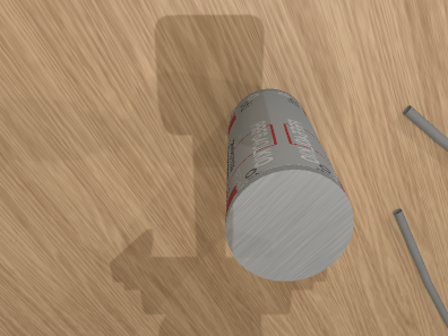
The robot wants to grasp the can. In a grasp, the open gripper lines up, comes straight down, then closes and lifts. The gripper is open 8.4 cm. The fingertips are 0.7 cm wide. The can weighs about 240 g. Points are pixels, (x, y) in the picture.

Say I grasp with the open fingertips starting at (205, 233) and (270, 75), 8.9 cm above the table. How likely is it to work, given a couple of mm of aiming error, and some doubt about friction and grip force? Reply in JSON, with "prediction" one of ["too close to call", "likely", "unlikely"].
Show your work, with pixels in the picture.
Way in: clear.
The fingers overlap it by 4.5 cm from their tips.
They meet a corner or a slope.
That's too steep for friction to hold.
Answer: {"prediction": "unlikely"}
